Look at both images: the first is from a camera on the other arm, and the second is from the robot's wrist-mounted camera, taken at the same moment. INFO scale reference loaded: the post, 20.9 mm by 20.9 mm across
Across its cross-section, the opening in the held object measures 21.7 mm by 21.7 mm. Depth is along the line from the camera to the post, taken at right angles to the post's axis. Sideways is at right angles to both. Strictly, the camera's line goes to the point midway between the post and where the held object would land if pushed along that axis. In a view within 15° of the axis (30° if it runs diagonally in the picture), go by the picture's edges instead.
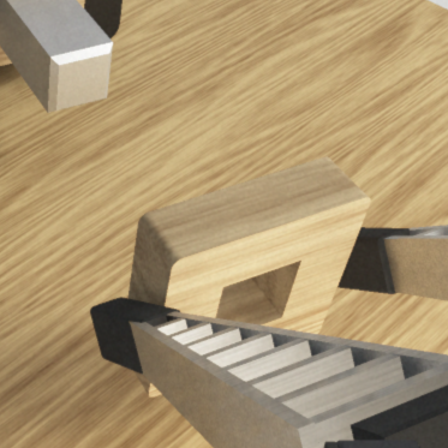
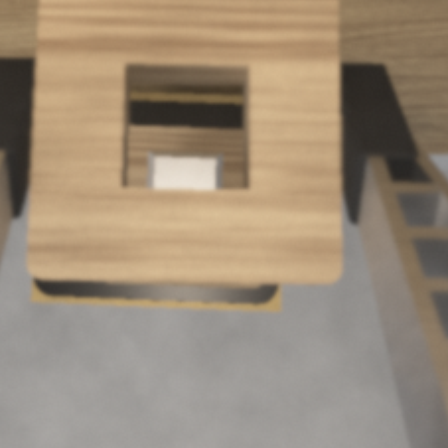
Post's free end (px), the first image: (82, 82)
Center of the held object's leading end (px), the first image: (220, 259)
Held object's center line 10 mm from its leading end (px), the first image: (241, 286)
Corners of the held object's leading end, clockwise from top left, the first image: (138, 214), (332, 153), (285, 295), (119, 354)
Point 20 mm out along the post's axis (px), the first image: (112, 119)
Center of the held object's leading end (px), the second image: (186, 140)
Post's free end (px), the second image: (184, 188)
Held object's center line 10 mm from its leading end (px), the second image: (186, 131)
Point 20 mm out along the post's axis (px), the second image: (184, 179)
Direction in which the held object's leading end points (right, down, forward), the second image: [0.01, 0.19, 0.98]
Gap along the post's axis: 81 mm
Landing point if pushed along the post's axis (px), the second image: (185, 188)
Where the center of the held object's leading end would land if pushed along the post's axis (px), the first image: (81, 82)
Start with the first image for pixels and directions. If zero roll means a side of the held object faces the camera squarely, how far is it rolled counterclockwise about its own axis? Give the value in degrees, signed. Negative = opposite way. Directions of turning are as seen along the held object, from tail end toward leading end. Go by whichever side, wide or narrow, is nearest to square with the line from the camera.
-32
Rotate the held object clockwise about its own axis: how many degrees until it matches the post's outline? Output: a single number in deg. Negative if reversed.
+1
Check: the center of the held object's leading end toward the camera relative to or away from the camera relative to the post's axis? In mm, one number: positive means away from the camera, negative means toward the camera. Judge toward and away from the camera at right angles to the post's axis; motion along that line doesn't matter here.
0
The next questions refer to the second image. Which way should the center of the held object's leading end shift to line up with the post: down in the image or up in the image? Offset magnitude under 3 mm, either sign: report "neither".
neither
